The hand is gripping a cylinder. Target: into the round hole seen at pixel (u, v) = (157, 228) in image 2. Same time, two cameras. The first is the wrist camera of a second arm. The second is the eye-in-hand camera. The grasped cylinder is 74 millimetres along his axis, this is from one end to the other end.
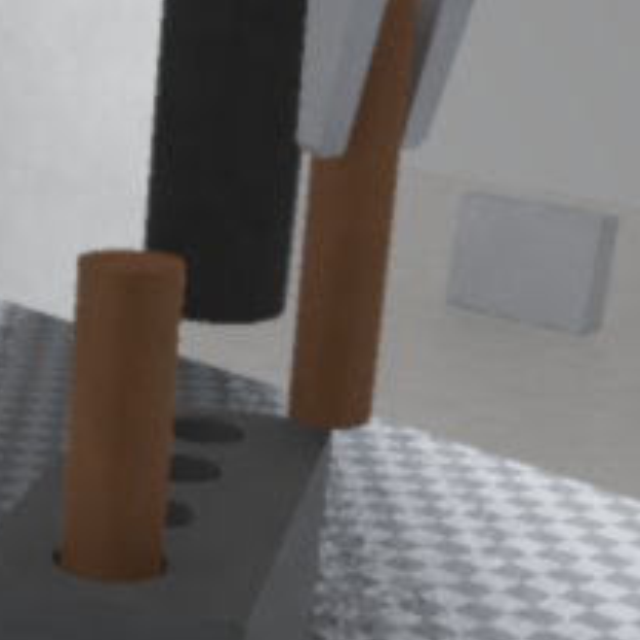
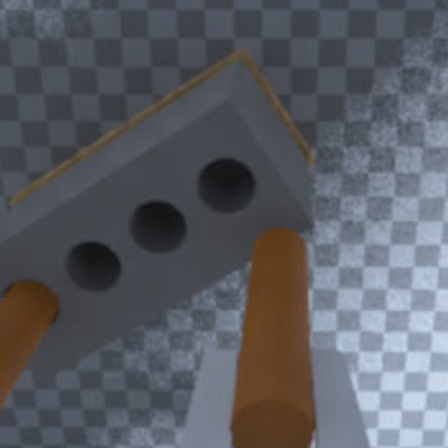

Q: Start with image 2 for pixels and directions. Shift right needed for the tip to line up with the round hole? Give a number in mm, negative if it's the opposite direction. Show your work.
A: Tip at (279, 252), round hole at (157, 228)
Gap along the axis ≈ 4.6 mm
Pushed straight in, it lands at (279, 245)
Its miss has a component of 123.0 px right
Scale that way ≈ 3.63 px/mm
Offset = 123.0 / 3.63 = 33.9 mm
Answer: -33.9
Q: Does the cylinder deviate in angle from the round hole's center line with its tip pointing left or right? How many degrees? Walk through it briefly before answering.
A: Tip at (279, 252)
50 mm back along its center line: (275, 357)
If it were straight, that would be at (279, 357)
The difference has a component of 4.6 px left
At about 4.84 px/mm, that's 4.6 / 4.84 = 1.0 mm
Its back end leans asin(1.0 / 50) = 1° that way, so its tip points right
Answer: Right, 1°
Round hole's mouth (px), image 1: (175, 465)
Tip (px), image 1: (328, 416)
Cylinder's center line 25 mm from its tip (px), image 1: (342, 280)
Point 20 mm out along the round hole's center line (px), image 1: (185, 352)
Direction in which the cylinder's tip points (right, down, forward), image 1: [-0.01, 0.94, 0.33]
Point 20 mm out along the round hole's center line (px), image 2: (145, 260)
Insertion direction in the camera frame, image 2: [0.01, -0.37, 0.93]
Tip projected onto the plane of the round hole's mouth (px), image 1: (325, 440)
